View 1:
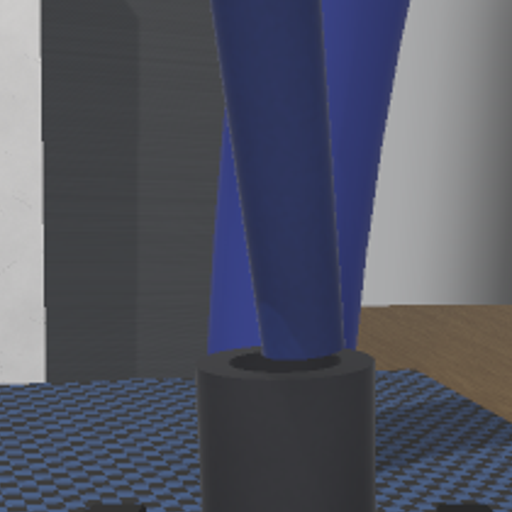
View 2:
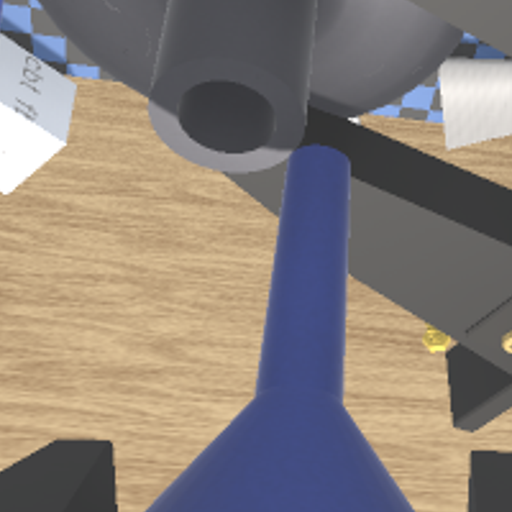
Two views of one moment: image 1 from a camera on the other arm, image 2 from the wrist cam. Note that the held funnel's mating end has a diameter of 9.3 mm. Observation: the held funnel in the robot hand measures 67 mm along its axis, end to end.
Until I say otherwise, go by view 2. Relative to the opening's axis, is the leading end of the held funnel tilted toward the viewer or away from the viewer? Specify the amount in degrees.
5 deg toward
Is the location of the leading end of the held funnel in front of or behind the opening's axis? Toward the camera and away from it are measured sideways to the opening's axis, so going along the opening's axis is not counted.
behind
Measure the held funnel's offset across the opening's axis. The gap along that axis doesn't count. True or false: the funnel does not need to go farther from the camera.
True
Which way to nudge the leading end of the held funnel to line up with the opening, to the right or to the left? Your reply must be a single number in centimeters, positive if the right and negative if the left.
-1.11
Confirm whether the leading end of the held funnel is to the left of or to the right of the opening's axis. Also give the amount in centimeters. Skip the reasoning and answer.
1.11 cm right
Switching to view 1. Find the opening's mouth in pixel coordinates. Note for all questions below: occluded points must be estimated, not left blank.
[285, 361]
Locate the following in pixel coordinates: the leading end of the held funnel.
[303, 349]
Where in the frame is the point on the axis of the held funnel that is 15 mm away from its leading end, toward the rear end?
[285, 180]
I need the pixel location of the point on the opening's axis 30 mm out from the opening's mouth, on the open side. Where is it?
[277, 46]
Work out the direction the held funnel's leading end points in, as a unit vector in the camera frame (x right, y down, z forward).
[0.08, 0.96, 0.29]
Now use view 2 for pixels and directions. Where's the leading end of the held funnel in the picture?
[319, 165]
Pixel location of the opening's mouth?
[227, 118]
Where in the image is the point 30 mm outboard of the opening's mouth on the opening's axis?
[195, 328]
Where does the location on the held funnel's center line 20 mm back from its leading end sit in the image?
[306, 311]
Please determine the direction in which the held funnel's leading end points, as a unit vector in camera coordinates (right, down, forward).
[0.01, -0.87, 0.49]
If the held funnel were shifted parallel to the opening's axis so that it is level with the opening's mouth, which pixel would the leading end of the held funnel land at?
[320, 146]
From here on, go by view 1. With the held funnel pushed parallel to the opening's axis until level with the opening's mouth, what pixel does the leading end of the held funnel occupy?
[304, 384]
